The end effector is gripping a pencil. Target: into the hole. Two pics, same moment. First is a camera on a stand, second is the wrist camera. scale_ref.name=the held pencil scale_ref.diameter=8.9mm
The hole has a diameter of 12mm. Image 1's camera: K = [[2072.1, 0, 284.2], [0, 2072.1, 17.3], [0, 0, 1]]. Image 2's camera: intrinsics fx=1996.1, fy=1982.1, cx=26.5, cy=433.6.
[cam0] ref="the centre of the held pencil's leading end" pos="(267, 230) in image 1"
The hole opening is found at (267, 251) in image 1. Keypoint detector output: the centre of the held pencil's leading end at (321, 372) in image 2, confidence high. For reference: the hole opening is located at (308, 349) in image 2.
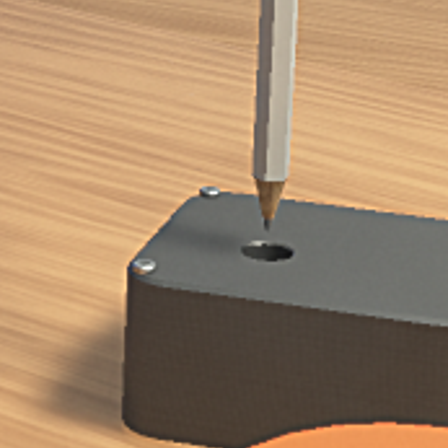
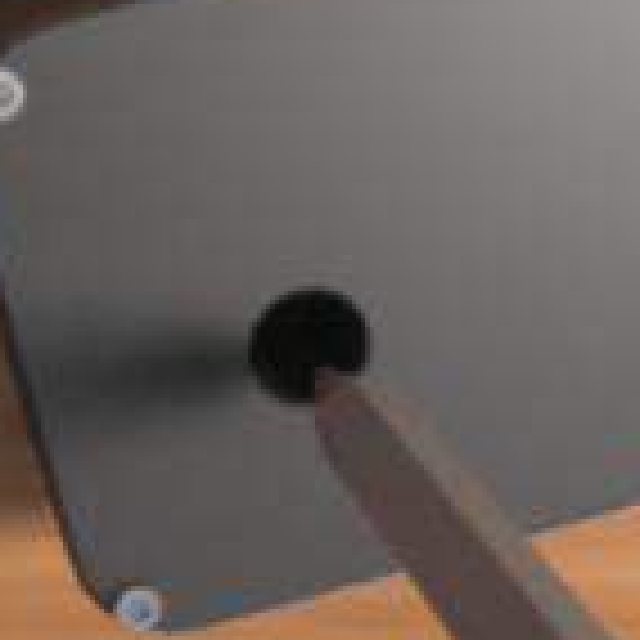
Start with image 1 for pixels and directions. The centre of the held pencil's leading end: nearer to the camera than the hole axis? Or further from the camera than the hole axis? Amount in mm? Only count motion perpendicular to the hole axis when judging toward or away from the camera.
1 mm nearer
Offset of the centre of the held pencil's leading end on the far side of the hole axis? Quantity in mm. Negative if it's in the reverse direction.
-1
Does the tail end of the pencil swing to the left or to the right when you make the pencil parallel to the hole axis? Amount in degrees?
0°
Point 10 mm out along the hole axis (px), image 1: (269, 210)
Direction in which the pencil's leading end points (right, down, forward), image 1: [-0.05, 0.97, 0.25]
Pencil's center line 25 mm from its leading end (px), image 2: (392, 464)
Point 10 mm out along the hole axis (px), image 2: (333, 380)
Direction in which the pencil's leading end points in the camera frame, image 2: [-0.11, -0.35, 0.93]
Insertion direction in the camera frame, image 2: [-0.11, -0.34, 0.93]
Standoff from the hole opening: 5 mm
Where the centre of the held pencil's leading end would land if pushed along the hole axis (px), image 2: (308, 355)
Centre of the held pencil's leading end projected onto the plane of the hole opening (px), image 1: (266, 252)
